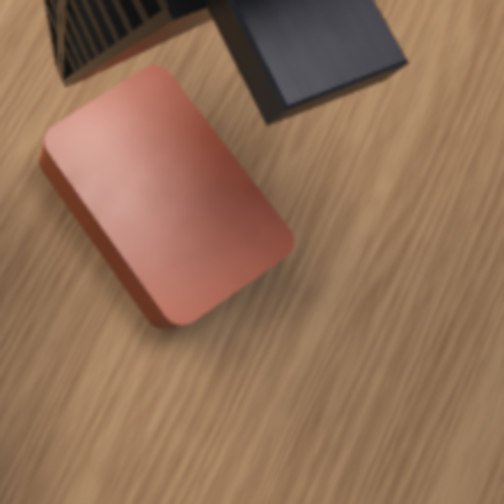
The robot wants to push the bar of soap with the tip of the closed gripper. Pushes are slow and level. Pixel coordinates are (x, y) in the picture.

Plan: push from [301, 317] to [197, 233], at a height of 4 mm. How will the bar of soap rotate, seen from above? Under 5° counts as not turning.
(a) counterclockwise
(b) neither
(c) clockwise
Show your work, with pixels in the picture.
In the picture, it goes mostly left.
The center of mass is at [158, 198]. Projected to the push's height, it's at [153, 203].
The push's line passes through the center of mass.
Pushing left, through the center of mass, slides it with almost no turn.
Answer: b
